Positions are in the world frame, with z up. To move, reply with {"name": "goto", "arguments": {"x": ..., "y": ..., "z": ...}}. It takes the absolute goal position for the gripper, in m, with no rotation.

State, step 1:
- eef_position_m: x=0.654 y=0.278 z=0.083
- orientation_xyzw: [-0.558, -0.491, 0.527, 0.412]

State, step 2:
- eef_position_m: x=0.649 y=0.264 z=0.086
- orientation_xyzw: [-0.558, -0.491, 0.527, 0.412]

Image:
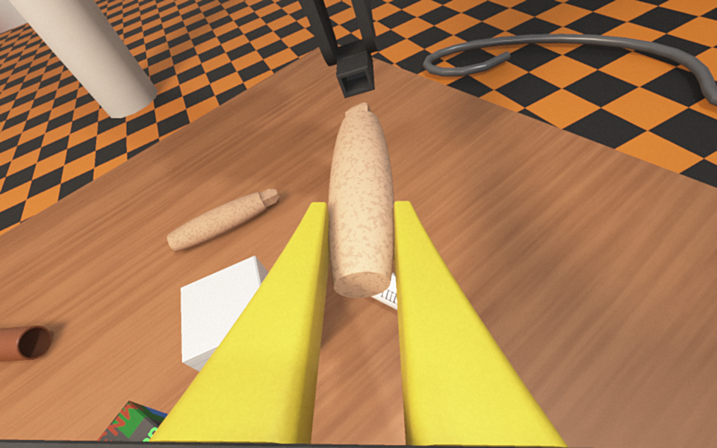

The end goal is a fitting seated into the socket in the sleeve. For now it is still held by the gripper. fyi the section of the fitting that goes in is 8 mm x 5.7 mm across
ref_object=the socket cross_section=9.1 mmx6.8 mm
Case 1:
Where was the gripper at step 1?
x=0.654 y=0.278 z=0.083
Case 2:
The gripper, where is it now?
x=0.649 y=0.264 z=0.086
